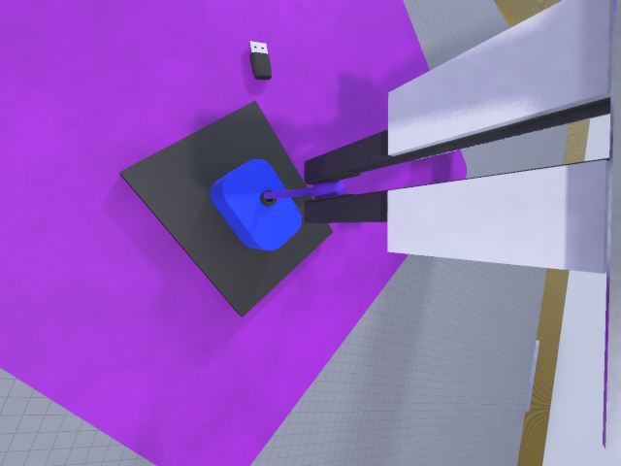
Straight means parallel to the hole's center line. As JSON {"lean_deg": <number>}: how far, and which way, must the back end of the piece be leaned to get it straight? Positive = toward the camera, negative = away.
{"lean_deg": 14}

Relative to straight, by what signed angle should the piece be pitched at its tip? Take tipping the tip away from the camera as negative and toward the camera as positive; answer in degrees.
-14°

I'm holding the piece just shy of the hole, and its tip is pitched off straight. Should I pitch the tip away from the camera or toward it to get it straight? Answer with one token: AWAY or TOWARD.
AWAY

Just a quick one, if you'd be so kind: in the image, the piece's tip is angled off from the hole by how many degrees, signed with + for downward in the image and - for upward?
-5°

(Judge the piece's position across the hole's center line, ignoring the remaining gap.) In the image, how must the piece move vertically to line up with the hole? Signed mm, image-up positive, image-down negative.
-2 mm

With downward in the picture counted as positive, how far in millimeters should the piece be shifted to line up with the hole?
+2 mm

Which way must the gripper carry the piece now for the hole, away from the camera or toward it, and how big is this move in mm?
Away from the camera, 2 mm.

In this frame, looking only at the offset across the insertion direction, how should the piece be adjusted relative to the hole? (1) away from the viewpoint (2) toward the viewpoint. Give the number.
1
